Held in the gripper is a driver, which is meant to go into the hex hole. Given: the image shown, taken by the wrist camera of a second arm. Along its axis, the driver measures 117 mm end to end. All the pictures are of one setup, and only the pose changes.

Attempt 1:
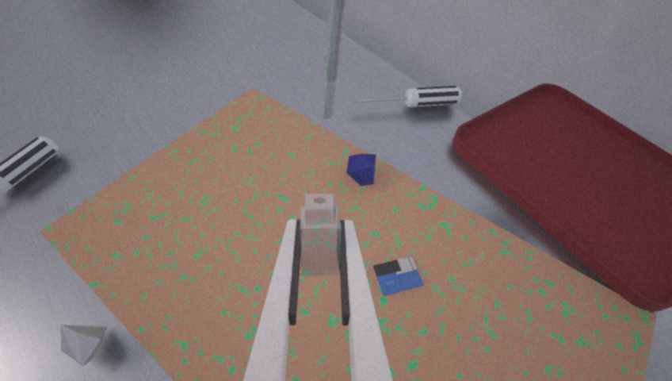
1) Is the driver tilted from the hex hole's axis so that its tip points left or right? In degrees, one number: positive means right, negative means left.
-6

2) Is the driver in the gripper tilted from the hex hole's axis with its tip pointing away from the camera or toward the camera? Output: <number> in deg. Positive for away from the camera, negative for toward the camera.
6

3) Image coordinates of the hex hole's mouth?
[319, 200]

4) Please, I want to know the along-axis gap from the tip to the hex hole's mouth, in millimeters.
25.3 mm

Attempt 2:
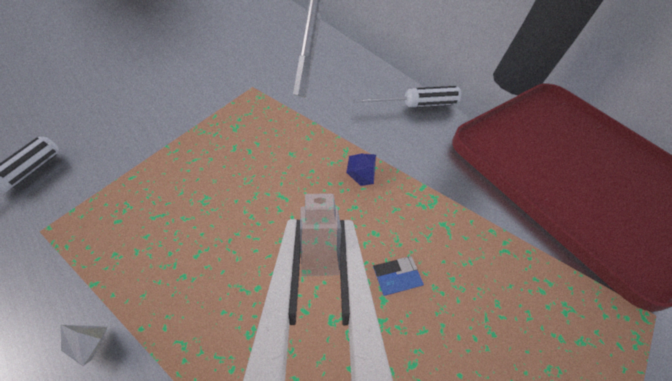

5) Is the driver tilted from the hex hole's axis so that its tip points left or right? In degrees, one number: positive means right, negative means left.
-11

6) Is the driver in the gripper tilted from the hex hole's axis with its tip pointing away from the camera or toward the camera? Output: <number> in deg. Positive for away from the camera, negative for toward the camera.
-14

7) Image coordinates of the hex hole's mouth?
[319, 200]

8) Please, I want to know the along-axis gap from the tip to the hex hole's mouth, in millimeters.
30.0 mm

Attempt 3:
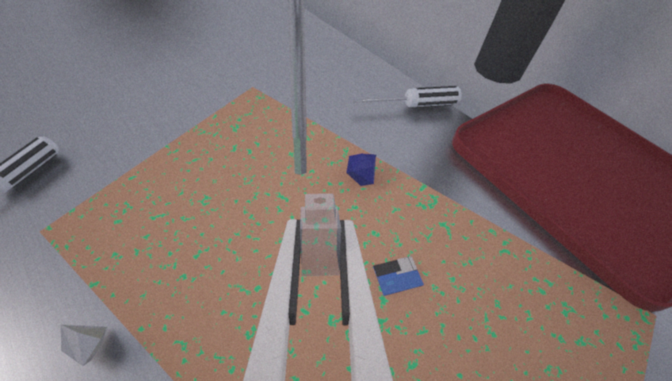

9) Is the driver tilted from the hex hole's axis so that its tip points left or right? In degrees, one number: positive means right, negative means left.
0

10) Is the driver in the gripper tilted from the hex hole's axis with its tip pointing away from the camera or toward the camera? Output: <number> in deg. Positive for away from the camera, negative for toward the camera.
-1

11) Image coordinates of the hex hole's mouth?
[319, 200]

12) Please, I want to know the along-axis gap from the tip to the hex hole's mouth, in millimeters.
12.0 mm

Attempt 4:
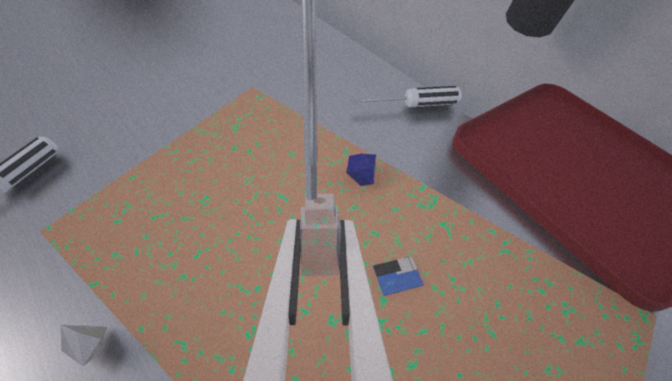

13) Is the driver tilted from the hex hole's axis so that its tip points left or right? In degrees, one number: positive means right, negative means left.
0

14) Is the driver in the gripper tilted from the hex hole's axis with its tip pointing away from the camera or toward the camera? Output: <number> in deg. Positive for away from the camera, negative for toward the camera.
-9

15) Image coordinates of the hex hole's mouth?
[319, 200]

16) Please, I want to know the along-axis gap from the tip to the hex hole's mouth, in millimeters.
3.1 mm

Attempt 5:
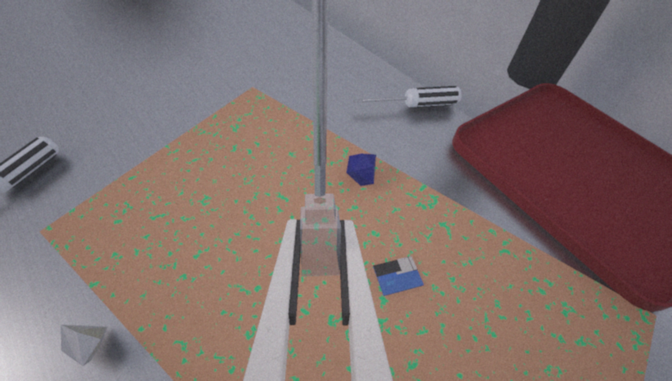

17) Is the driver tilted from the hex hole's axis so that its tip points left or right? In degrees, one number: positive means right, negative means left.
0

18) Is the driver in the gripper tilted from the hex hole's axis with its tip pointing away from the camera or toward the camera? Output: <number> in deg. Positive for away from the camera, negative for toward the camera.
0

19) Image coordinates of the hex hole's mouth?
[319, 200]

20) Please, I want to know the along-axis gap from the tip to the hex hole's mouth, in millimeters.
2.0 mm

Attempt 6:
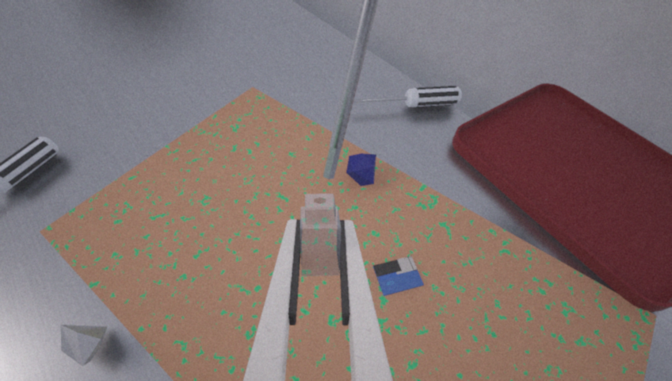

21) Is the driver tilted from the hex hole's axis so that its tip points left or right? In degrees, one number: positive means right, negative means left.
-11

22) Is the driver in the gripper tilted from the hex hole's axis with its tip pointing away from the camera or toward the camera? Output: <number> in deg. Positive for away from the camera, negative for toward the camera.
2

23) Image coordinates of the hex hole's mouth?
[319, 200]

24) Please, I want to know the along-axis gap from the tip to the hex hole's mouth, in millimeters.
6.7 mm

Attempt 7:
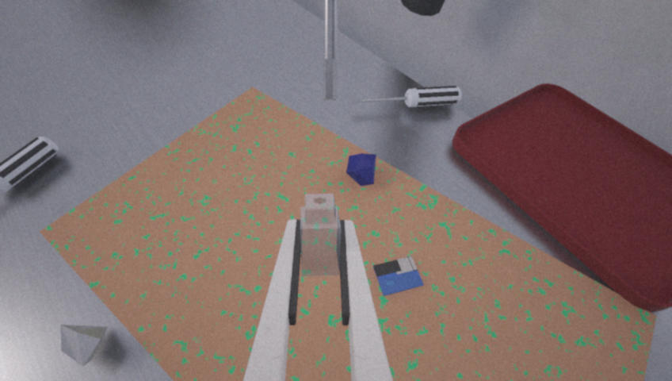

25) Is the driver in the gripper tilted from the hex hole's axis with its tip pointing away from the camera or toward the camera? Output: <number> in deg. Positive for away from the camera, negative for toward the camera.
-13

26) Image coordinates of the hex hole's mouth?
[319, 200]

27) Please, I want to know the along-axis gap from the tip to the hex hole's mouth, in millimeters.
29.5 mm

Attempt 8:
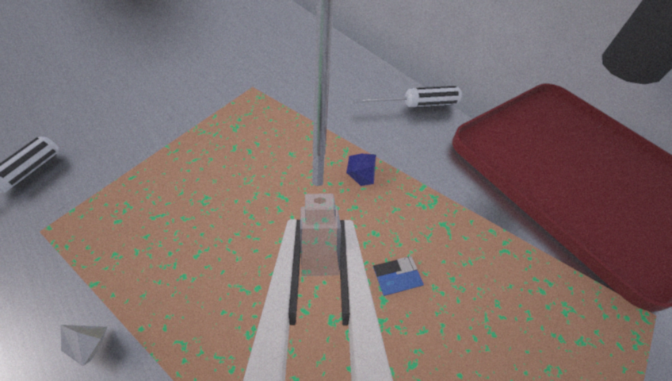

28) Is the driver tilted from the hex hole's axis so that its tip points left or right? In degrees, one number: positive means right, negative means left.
-2

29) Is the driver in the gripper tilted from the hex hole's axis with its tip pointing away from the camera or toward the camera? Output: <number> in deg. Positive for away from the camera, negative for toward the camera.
6

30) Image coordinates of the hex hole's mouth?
[319, 200]

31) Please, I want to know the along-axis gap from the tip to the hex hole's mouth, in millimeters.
5.1 mm
